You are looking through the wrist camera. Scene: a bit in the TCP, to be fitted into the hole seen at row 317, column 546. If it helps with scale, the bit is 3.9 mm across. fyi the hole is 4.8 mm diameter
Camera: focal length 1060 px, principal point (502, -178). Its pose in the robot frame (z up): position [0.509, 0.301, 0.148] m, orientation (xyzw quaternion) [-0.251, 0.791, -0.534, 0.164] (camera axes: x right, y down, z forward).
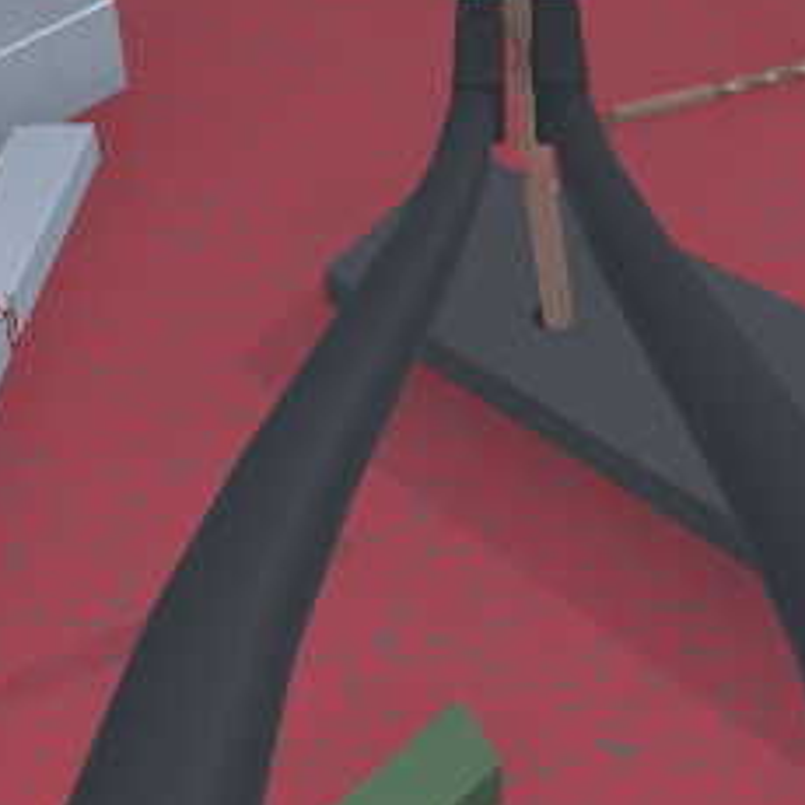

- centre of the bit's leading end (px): (558, 319)
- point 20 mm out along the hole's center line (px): (549, 216)
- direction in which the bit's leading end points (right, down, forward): [0.12, 0.90, 0.42]
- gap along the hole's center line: 13.8 mm
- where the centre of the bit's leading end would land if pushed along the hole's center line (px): (555, 390)
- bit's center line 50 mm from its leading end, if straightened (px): (570, 12)
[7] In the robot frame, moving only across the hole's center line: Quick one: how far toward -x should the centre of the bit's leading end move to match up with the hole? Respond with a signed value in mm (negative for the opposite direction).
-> -8.3
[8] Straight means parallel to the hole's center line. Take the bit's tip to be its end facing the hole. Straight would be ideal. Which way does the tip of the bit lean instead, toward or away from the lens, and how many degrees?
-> Away from the lens, 4°
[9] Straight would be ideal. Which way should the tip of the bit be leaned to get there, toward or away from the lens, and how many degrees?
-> Toward the lens, 4°
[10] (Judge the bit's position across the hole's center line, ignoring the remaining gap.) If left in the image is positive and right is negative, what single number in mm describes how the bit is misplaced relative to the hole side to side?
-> -1.8 mm
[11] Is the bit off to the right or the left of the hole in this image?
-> The right
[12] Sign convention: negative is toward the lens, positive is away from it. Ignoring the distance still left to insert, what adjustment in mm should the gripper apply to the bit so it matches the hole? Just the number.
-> 13.1
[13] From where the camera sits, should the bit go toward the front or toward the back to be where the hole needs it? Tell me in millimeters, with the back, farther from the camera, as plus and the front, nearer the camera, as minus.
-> +13.1 mm
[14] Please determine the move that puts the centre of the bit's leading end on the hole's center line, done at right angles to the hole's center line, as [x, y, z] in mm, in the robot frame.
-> [8.3, -10.4, 0.0]
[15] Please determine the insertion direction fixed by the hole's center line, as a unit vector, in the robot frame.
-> [0.00, 0.00, -1.00]
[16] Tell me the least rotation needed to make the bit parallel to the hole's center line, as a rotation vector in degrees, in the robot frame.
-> [7, -4, 0]
